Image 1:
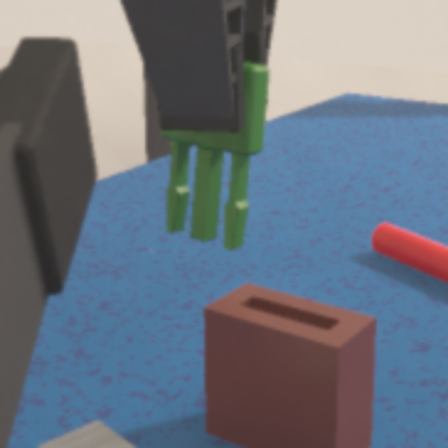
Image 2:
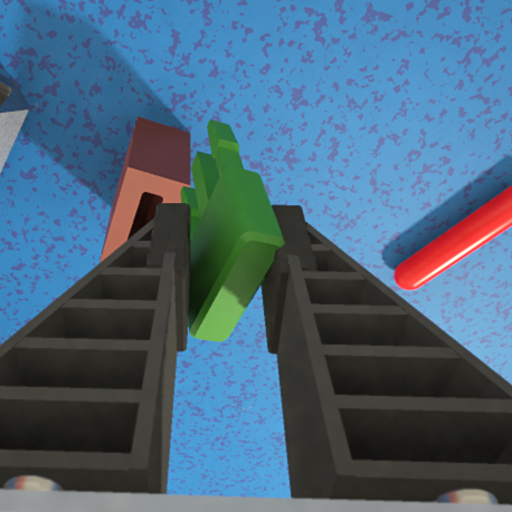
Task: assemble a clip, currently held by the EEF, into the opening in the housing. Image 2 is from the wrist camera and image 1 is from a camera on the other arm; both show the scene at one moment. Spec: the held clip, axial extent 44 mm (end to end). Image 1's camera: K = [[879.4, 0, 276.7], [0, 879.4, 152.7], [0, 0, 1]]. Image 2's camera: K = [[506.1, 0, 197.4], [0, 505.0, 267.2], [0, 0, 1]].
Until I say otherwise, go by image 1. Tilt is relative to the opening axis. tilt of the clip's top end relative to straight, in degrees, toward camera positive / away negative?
-4°
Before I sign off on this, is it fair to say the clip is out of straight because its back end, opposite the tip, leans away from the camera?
Yes
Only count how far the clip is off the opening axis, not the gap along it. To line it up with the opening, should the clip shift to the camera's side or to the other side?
the camera's side
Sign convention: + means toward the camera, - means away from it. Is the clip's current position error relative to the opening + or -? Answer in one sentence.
The error is -.
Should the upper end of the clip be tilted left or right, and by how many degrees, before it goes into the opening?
Left, 5 degrees
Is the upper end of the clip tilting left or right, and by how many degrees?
Right, 5 degrees
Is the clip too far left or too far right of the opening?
left
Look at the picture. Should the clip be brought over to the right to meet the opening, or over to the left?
right
